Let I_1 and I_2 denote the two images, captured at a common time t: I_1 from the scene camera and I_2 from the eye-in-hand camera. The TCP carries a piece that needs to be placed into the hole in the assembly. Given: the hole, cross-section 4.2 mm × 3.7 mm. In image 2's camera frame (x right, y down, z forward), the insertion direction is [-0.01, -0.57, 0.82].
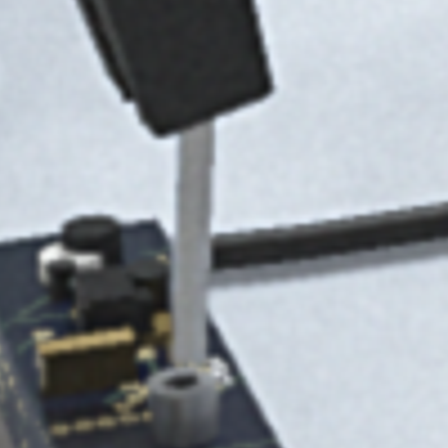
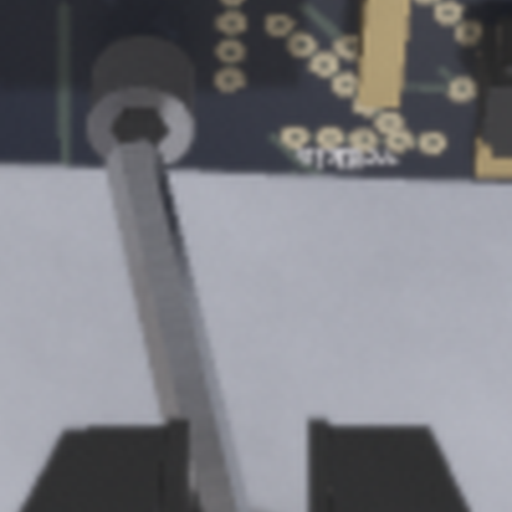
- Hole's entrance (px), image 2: (139, 129)
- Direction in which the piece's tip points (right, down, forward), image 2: [-0.23, -0.69, 0.68]
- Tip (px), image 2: (132, 156)
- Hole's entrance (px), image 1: (181, 381)
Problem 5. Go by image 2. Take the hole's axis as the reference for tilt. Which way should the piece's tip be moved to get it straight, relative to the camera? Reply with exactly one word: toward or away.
away
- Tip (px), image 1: (186, 363)
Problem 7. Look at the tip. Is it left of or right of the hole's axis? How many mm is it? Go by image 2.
0 mm
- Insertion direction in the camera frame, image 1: [0.11, 0.95, 0.30]
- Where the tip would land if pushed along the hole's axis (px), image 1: (188, 381)
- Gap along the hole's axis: 2 mm
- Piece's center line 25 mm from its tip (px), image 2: (208, 474)
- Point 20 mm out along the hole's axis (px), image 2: (123, 338)
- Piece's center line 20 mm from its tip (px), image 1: (194, 171)
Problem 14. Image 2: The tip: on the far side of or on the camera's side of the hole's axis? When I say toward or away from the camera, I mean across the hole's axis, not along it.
Far side
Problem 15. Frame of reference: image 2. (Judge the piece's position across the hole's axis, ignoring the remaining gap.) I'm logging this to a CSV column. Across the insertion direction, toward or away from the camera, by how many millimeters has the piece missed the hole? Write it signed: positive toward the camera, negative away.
-1
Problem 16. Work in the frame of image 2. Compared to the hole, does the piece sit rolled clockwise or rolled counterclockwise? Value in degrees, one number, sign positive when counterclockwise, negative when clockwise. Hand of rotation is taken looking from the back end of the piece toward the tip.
+3
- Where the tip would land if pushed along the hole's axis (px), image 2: (134, 136)
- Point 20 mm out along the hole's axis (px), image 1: (164, 201)
